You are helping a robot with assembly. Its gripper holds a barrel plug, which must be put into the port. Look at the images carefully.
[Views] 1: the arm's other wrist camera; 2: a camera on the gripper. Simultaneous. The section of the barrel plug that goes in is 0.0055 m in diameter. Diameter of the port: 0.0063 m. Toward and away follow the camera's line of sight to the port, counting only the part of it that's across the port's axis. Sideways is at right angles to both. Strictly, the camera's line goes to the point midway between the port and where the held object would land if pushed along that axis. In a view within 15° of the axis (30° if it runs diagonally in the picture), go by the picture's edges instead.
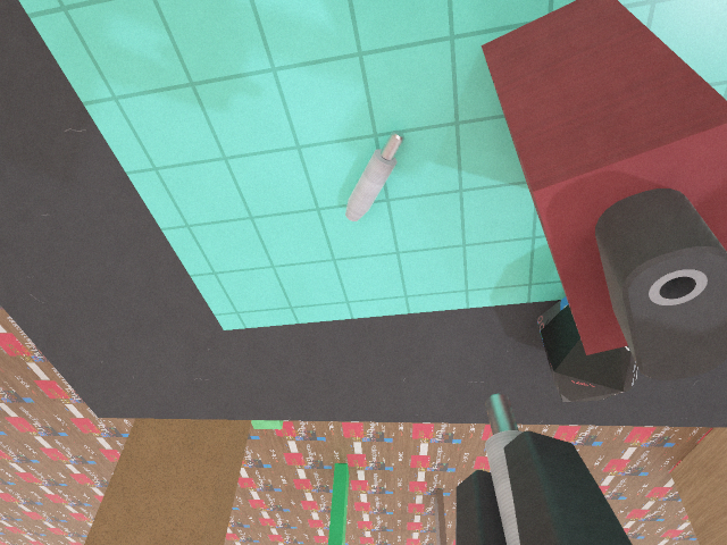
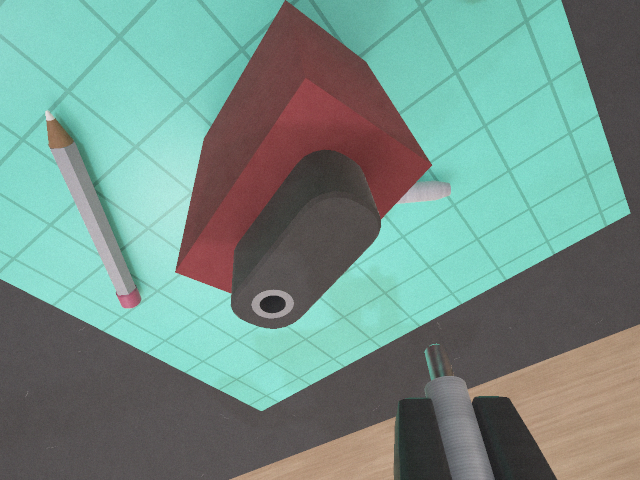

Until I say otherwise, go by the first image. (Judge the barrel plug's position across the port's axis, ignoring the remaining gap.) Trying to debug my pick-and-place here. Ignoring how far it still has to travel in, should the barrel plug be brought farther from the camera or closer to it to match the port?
Closer
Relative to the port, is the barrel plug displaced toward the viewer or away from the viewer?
Away from the viewer
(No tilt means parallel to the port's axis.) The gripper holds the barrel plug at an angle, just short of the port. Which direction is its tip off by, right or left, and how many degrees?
Left, 5 degrees
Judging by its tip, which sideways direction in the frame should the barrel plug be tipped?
Right
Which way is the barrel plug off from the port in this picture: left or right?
left
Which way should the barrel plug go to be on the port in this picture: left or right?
right
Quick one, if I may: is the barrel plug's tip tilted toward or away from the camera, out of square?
Away
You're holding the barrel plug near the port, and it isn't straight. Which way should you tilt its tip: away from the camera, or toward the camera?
toward
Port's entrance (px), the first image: (677, 287)
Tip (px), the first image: (496, 398)
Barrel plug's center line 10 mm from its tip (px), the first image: (507, 438)
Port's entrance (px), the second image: (272, 304)
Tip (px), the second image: (434, 348)
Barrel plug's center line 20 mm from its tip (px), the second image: (454, 425)
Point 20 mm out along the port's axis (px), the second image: (275, 377)
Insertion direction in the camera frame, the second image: [-0.11, -0.63, 0.77]
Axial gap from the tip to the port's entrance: 7.5 mm
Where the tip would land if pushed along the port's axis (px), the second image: (425, 325)
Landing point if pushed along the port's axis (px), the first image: (491, 370)
